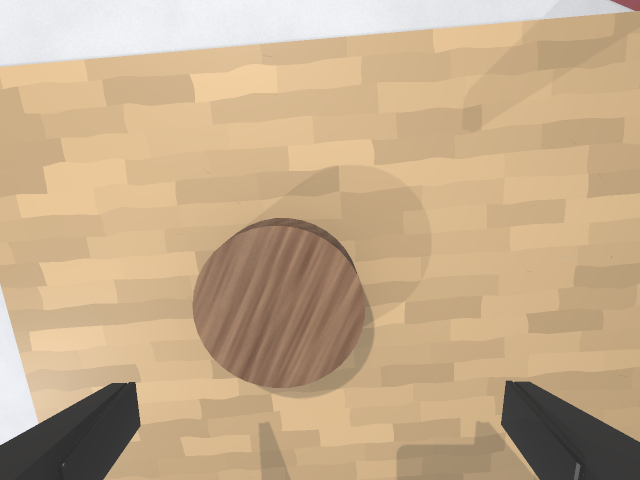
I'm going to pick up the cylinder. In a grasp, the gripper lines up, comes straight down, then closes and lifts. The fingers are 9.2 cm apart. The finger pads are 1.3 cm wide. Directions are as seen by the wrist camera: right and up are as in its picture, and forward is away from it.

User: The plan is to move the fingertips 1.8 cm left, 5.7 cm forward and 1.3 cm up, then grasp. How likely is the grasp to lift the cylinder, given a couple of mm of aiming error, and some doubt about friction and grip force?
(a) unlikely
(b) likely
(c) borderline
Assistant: b

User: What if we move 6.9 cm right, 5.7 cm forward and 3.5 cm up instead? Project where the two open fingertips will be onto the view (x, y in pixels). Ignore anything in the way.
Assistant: [376, 255] and [598, 254]

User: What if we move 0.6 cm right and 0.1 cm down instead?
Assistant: [160, 408] and [524, 406]

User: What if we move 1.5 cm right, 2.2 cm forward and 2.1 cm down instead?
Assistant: [223, 437] and [514, 436]
